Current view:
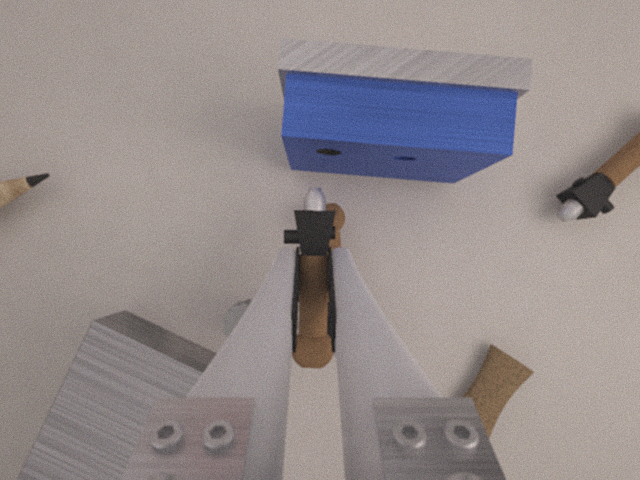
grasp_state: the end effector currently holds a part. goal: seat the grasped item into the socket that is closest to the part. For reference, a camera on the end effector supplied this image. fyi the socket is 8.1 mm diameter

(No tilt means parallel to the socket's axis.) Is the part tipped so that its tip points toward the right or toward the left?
Its tip points toward the left.
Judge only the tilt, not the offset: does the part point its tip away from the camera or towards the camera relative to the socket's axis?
towards
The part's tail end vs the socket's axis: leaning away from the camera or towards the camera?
away
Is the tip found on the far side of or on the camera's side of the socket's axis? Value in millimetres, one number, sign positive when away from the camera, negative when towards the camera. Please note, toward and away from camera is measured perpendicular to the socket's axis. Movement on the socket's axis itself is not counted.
1.8
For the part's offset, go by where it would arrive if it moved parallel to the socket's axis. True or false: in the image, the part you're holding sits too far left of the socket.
True
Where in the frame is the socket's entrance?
(328, 152)
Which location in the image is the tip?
(315, 187)
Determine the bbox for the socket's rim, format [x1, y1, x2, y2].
[316, 148, 341, 155]
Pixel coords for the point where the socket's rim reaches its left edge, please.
(316, 151)
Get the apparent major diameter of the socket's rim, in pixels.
25 px
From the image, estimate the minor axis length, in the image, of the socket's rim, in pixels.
6 px
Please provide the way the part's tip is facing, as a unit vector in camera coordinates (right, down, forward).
[0.02, -0.99, -0.10]
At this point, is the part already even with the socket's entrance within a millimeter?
no
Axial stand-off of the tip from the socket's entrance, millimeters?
11.3 mm
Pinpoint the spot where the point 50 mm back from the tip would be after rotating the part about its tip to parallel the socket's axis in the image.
(302, 343)
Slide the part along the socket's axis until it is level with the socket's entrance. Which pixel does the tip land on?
(318, 152)
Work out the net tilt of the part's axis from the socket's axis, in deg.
7°
